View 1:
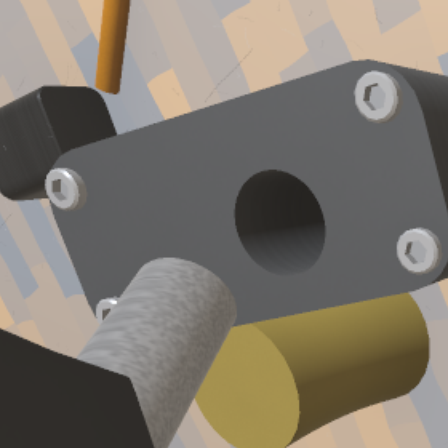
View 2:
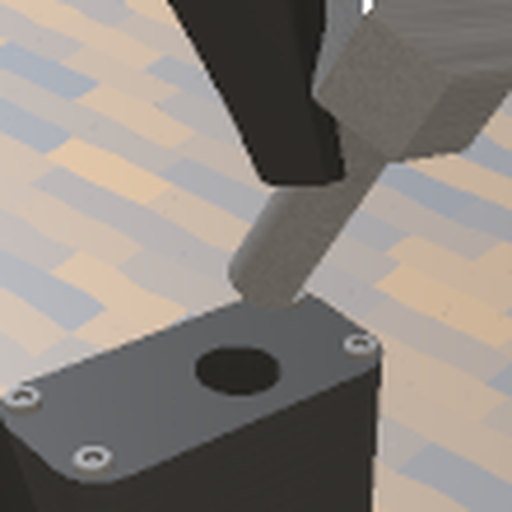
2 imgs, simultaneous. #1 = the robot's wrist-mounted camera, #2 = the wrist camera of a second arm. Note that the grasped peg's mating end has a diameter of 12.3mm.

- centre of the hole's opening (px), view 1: (279, 224)
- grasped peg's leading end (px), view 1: (187, 298)
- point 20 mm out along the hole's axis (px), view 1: (185, 238)
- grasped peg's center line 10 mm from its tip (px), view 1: (156, 349)
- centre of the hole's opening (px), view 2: (238, 370)
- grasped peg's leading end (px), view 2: (262, 280)
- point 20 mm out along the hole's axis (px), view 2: (238, 274)
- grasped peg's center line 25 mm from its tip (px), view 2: (323, 186)
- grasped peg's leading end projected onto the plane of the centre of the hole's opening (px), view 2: (261, 390)
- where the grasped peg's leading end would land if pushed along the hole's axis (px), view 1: (291, 272)

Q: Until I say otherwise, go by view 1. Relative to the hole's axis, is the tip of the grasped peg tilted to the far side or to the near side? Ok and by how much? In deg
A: far side, 8°

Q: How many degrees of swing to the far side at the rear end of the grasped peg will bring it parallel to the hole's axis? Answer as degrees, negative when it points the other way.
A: 8

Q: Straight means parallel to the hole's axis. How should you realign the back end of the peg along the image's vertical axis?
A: Tilt it up

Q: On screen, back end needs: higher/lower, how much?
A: Higher, 28°

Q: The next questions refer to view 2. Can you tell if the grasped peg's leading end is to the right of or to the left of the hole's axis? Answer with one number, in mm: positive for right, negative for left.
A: 4

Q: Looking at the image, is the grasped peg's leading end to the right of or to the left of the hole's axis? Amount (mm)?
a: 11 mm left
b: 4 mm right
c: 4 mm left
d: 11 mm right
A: b

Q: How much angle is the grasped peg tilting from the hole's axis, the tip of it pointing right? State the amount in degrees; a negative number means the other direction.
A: -22

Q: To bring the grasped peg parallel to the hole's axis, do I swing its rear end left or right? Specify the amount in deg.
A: left, 22°
